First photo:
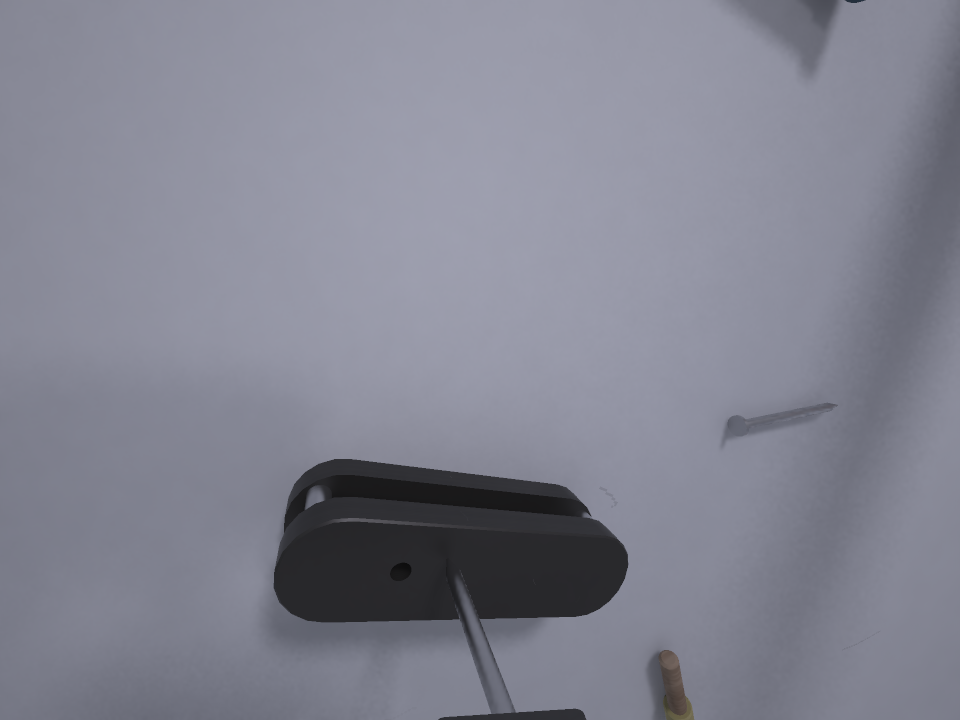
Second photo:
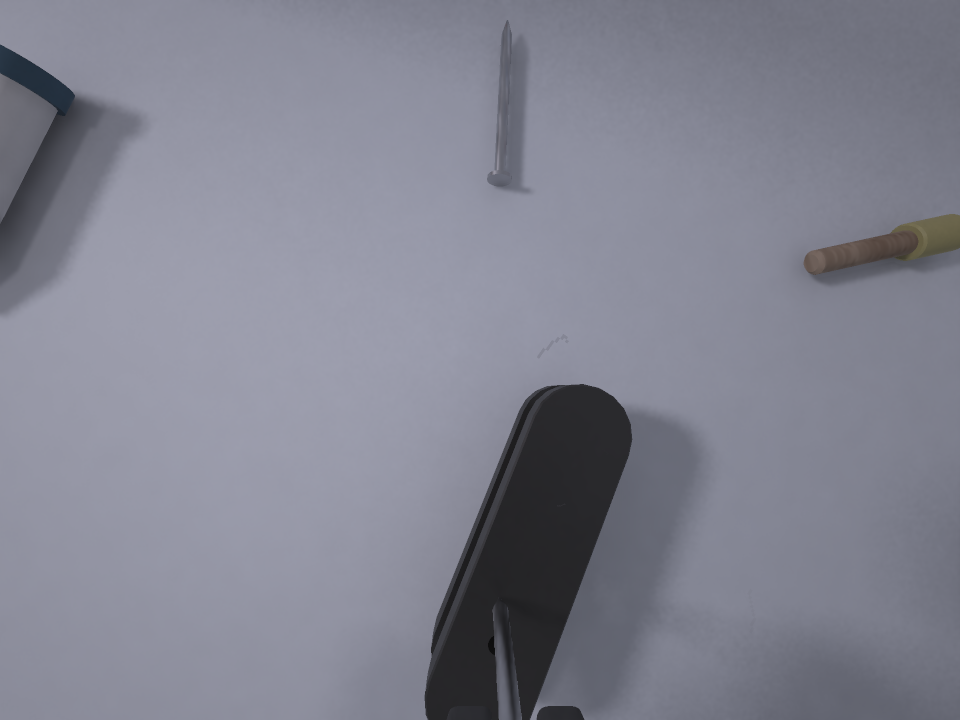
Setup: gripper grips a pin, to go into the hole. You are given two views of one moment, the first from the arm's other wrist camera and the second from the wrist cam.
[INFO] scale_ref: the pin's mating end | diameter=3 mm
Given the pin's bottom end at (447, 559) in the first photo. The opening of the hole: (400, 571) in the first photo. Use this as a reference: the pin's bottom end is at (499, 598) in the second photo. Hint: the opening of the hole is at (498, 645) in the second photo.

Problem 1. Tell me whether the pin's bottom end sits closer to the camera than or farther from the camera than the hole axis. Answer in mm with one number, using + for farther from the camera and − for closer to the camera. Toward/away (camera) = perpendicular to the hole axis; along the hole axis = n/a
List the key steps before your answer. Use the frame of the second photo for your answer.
The second photo: tip at (499, 598), hole at (498, 645)
The first photo: tip at (447, 559), hole at (400, 571)
Let g be the gap along the axis, d the offset away from the second photo's camera, and s the offset to the right in the second photo
s ≈ 1.6 mm
In the second photo it looks -7.6 mm out along the axis: 0.52 g + 0.86 d - 0.01 s = -7.6
In the first photo it looks 0.5 mm out along the axis: 0.67 g + 0.08 d + 0.74 s = 0.5
Solving: g = 0.0 mm, d = -8.8 mm
Answer: -8.8
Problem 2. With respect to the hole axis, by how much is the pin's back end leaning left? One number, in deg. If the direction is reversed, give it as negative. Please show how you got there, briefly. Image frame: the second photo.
Tip at (499, 598)
20 mm back along its center line: (505, 666)
If it were straight, that would be at (510, 665)
The difference has a component of 4.6 px left
At about 6.57 px/mm, that's 4.6 / 6.57 = 0.7 mm
Its back end leans asin(0.7 / 20) = 2° that way, so its tip points right
Answer: +2
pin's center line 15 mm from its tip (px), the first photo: (470, 620)
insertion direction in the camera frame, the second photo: [-0.03, 0.07, 1.00]
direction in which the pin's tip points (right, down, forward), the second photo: [0.00, 0.07, 1.00]
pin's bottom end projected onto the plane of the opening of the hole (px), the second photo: (499, 598)
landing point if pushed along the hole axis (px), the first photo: (447, 558)
